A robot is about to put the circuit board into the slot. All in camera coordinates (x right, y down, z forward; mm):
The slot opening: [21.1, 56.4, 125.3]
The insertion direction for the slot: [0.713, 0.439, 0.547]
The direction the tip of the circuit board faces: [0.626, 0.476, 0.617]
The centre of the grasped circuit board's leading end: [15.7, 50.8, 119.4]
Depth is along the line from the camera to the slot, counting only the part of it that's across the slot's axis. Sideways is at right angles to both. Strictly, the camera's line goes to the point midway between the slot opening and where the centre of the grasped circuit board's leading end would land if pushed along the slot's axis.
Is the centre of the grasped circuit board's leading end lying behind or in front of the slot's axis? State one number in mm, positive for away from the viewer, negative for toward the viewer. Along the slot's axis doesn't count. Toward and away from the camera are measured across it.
-1.5
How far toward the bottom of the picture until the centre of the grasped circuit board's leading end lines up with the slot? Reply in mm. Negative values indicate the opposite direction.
1.4
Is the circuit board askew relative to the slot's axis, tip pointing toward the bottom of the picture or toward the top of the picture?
Down
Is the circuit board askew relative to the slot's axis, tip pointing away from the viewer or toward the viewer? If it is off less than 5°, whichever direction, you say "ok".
Away
